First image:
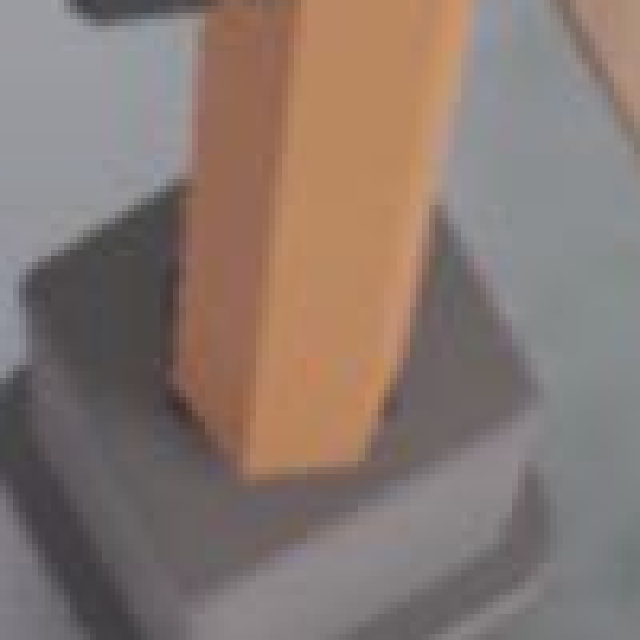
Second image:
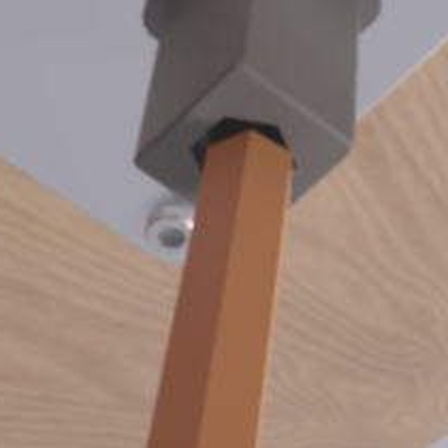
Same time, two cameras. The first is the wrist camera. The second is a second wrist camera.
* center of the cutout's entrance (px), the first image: (281, 342)
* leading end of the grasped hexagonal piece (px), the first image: (287, 369)
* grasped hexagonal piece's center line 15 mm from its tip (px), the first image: (309, 210)
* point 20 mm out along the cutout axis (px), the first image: (294, 189)
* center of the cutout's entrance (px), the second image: (243, 157)
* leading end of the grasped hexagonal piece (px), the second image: (249, 171)
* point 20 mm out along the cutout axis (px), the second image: (222, 323)
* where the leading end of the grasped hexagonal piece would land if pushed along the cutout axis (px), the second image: (249, 166)
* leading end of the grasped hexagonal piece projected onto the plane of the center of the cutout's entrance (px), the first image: (286, 373)
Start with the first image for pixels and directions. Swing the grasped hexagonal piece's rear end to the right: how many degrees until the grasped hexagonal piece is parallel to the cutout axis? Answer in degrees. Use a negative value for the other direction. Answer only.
-1
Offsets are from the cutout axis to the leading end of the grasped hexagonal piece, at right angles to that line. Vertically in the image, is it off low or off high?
Low
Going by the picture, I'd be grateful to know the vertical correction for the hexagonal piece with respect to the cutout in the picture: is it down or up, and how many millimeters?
Up, 1.1 mm
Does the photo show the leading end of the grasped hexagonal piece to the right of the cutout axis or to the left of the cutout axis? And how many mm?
0.2 mm right
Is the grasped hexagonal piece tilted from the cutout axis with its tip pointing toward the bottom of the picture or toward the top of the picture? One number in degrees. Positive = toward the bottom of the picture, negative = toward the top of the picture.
6
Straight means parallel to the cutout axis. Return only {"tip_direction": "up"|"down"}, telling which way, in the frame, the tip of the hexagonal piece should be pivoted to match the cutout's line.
{"tip_direction": "up"}
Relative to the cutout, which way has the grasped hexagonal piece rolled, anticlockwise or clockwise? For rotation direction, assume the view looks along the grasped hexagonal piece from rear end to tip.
clockwise
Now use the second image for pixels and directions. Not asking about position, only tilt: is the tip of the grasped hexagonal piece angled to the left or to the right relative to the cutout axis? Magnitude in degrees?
1° right
